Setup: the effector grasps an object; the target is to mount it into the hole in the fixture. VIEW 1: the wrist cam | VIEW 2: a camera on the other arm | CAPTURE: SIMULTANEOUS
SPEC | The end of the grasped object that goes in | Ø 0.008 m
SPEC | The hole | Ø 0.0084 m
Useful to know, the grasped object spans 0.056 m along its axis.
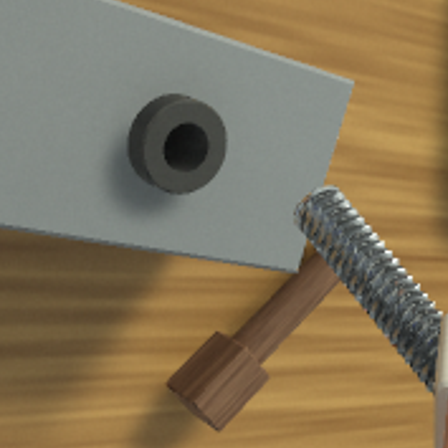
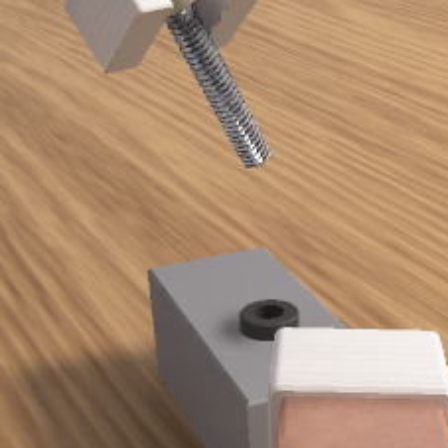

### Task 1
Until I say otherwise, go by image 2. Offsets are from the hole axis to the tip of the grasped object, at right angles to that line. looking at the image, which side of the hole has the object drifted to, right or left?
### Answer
left

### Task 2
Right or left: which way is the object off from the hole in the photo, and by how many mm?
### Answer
Left, 1.0 mm

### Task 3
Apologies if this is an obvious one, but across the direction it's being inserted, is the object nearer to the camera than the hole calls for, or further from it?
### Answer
further

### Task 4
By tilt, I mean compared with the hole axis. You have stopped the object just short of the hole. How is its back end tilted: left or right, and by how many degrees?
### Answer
Left, 20.4°

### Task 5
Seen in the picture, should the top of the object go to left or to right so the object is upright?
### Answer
right

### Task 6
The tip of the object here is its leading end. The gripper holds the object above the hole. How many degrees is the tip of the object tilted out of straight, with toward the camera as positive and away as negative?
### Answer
-20.7°
